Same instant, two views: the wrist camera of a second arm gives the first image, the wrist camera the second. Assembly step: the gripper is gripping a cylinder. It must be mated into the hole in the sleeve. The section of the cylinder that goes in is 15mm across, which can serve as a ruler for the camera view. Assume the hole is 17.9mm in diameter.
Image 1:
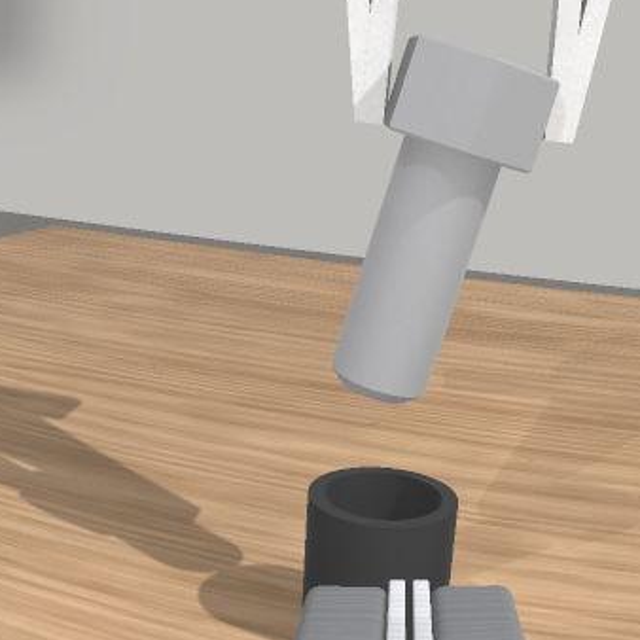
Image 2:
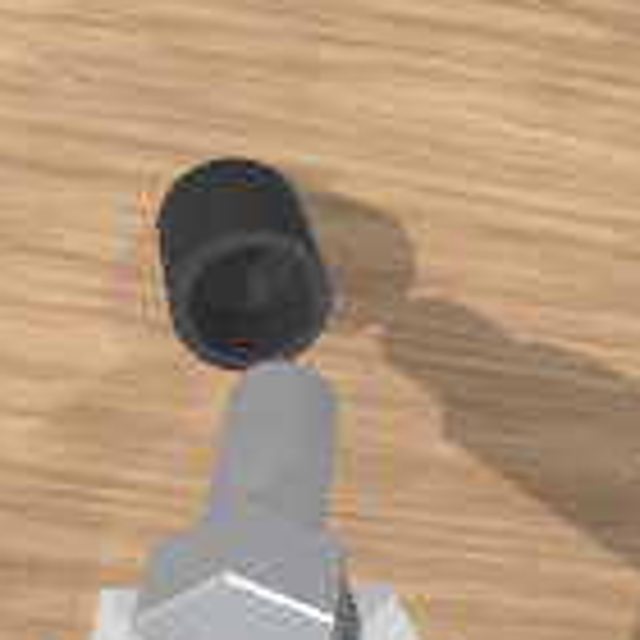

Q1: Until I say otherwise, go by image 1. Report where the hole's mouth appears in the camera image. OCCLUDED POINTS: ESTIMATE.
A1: (383, 495)
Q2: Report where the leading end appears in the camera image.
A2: (374, 388)
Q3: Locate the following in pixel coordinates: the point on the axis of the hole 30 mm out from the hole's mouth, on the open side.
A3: (399, 301)
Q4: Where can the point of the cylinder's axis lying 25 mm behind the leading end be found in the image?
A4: (425, 234)
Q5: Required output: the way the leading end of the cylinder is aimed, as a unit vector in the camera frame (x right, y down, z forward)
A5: [-0.31, 0.95, 0.10]
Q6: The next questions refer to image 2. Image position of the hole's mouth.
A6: (251, 303)
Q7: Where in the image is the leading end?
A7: (284, 400)
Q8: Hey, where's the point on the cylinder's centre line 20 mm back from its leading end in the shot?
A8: (269, 487)
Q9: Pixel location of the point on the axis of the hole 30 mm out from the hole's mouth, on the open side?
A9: (281, 421)
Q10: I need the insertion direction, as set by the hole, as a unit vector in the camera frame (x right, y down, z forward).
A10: [-0.02, -0.53, 0.85]
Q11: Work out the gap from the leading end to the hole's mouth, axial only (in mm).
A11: 14.6
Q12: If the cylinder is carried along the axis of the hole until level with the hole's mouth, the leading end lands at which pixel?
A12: (269, 345)
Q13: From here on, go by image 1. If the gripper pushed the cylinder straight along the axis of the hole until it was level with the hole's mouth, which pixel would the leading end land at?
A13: (367, 476)
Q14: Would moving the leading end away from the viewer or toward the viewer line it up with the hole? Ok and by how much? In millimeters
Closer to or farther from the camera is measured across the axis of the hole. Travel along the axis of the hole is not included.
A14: 6.9 mm toward
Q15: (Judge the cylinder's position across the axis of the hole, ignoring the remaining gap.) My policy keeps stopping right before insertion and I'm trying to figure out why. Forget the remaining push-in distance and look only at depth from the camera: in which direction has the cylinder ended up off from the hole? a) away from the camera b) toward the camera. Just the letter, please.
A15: a
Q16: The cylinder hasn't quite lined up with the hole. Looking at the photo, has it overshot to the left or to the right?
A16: It has overshot to the left.
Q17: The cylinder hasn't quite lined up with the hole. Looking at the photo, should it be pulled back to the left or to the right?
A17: It should be pulled back to the right.
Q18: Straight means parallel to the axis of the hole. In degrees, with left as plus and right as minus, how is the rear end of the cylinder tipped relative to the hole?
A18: -13°
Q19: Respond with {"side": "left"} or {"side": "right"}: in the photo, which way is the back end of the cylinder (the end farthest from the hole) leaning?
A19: {"side": "right"}
